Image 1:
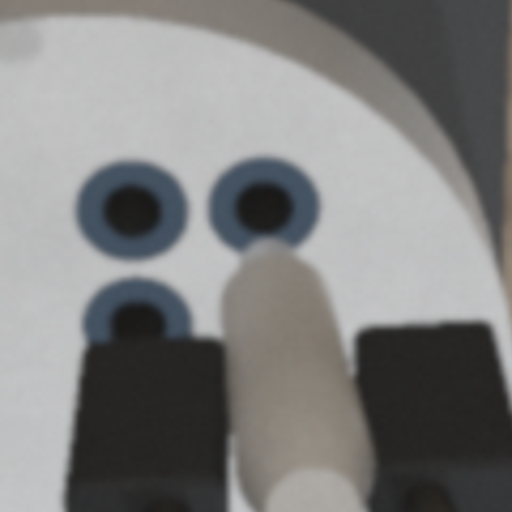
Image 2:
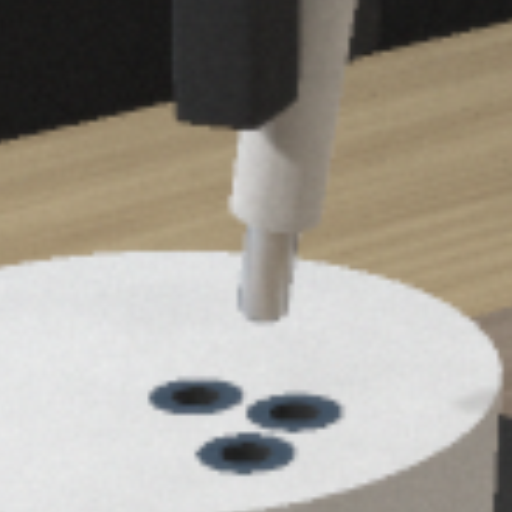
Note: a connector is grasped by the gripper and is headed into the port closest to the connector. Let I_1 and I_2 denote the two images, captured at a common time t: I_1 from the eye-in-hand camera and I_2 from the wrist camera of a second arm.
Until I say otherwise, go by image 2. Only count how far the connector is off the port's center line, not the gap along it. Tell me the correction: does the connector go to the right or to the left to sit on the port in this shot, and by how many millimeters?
To the left, 1.7 millimeters
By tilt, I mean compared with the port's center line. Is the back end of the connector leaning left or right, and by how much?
Right, 8°
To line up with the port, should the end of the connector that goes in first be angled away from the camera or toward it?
toward
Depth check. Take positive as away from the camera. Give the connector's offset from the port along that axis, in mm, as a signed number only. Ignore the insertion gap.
-1.0
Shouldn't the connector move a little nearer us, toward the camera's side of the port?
No
